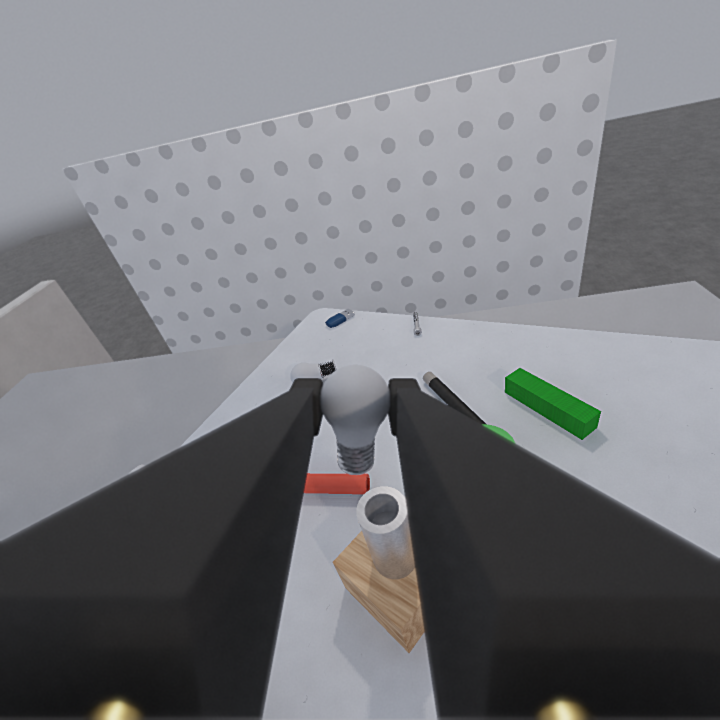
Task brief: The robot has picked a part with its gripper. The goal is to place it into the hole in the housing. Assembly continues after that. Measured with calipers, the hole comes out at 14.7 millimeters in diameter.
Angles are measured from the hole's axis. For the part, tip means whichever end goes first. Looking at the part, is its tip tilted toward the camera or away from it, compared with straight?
toward
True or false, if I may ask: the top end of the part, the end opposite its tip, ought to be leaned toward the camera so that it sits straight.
True
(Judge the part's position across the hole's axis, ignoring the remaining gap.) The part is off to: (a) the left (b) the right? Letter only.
a
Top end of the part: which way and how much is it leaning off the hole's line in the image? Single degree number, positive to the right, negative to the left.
12°
